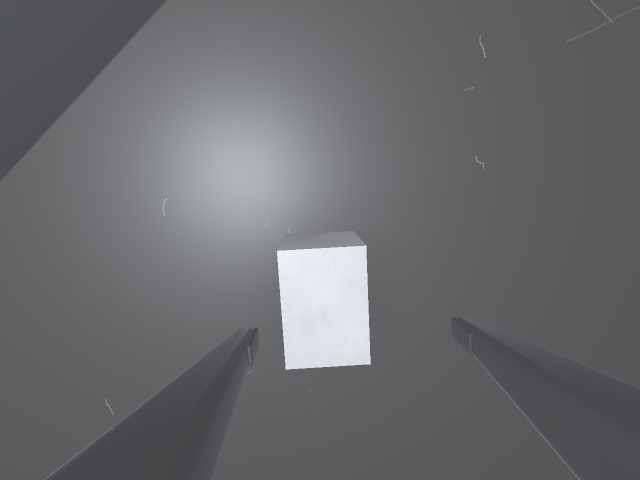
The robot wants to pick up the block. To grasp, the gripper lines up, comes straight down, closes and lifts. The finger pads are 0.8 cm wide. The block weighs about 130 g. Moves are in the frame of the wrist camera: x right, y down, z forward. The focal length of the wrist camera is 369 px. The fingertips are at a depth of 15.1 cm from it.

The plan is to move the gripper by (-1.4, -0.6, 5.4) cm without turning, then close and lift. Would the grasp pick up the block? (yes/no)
yes
